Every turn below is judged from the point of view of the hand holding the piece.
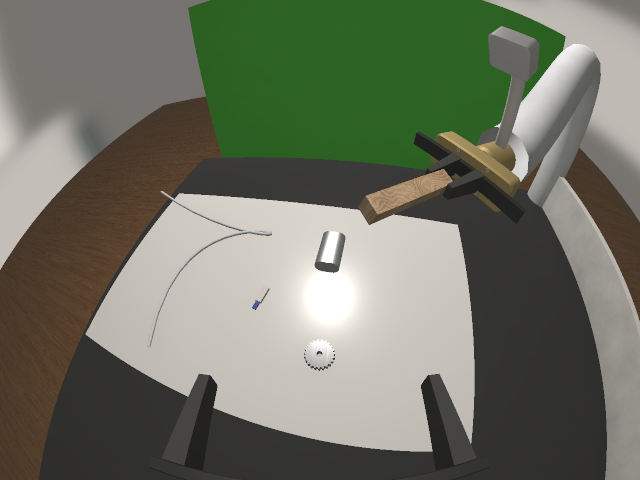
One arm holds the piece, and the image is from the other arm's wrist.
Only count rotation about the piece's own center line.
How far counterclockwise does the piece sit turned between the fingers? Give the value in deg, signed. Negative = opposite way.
+20
